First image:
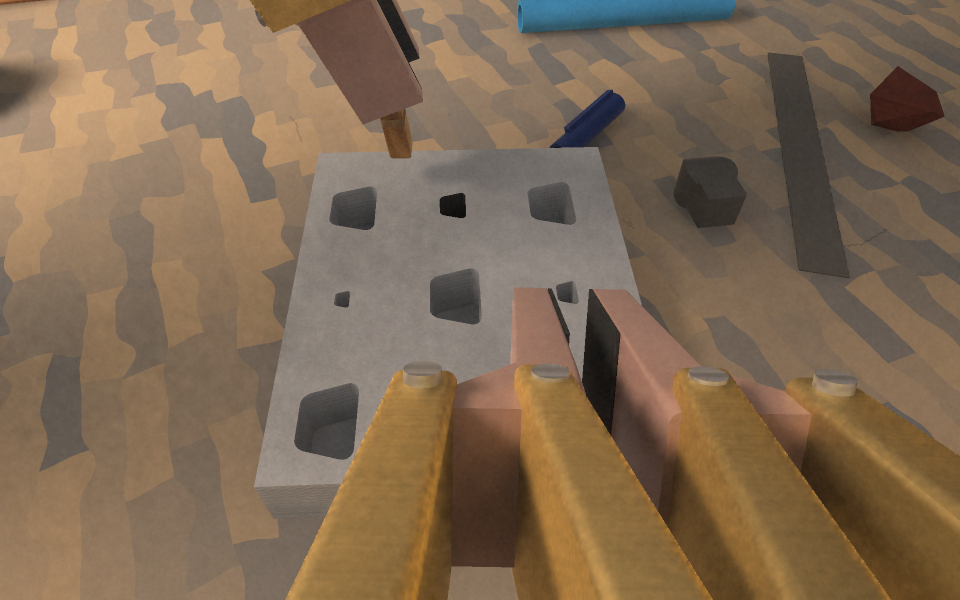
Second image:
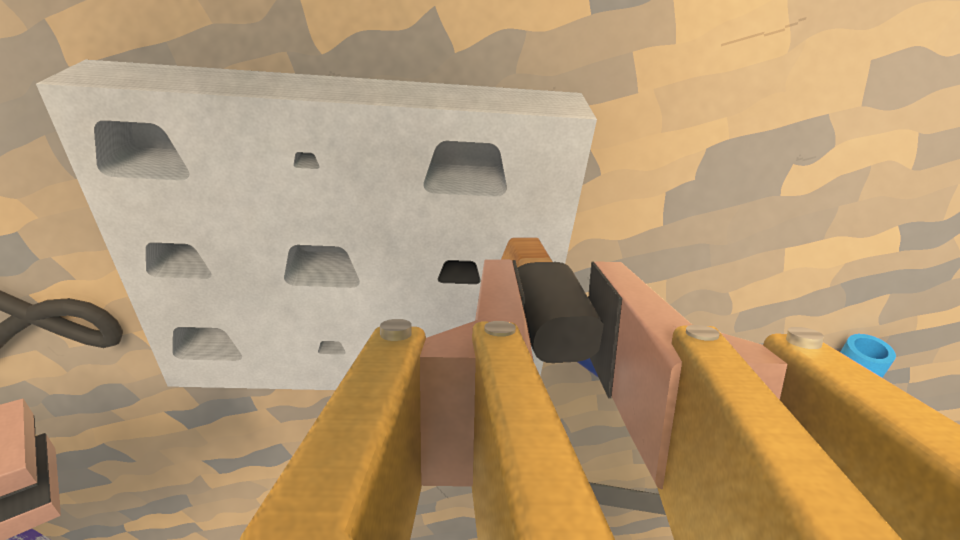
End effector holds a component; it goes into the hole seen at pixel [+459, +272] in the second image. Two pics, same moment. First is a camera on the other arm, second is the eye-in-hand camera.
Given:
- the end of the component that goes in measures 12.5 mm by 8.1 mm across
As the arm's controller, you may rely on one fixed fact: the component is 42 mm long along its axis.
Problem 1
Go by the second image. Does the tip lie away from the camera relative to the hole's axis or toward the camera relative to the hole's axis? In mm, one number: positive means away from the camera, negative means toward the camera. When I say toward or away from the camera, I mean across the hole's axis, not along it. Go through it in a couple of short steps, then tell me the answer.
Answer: The second image: tip at (522, 249), hole at (459, 272)
The first image: tip at (401, 151), hole at (452, 205)
Let g be the gap along the axis, d the offset away from the second image's camera, and s the offset to the right in the second image
s ≈ 19.3 mm
In the second image it looks -6.2 mm out along the axis: 0.61 g + 0.79 d - 0.08 s = -6.2
In the first image it looks -18.1 mm across the axis (right is positive): 0.99 d - 0.15 s = -18.1
Solving: g = 12.3 mm, d = -15.4 mm
So: -15.4

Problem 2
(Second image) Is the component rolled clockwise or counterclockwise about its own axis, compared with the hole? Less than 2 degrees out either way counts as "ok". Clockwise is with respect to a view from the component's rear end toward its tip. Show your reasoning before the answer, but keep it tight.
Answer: Across its tip, its midline runs from (502, 250) to (542, 249)
Matched to the hole, that would run from (502, 250) to (542, 249)
So it's rolled about 0°
So: ok

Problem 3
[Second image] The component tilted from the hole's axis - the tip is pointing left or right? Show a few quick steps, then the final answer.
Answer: Tip at (522, 249)
30 mm back along its center line: (553, 309)
If it were straight, that would be at (535, 323)
The difference has a component of 18.3 px right
At about 4.3 px/mm, that's 18.3 / 4.3 = 4.3 mm
Its rear end leans asin(4.3 / 30) = 8° that way, so its tip points left
So: Left

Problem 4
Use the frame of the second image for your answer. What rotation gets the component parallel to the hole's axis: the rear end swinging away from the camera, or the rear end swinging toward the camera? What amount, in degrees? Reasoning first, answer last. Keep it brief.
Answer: Tip at (522, 249)
30 mm back along its center line: (553, 309)
If it were straight, that would be at (535, 323)
The difference has a component of 10.7 px toward the camera
At about 3.17 px/mm, that's 10.7 / 3.17 = 3.4 mm
Its rear end leans asin(3.4 / 30) = 7° that way, so its tip points away from the camera
So: Away, 7 degrees
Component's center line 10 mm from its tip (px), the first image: (395, 126)
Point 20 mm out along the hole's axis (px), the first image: (451, 160)
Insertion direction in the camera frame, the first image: [-0.01, 0.65, 0.76]
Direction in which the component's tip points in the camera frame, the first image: [0.13, 0.73, 0.67]
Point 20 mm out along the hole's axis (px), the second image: (459, 314)
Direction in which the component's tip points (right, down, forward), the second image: [-0.17, -0.49, 0.85]
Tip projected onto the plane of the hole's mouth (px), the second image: (518, 226)
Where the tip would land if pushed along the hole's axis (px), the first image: (404, 177)
